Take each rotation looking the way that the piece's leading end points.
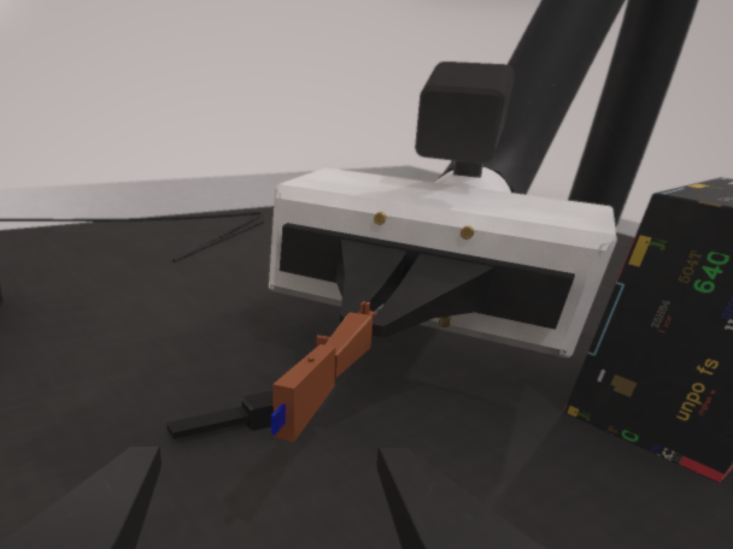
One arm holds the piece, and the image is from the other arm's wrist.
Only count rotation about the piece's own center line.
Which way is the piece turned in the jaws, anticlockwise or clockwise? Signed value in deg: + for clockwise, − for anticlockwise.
5.4
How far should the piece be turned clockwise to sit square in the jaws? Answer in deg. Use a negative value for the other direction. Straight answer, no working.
-5.4
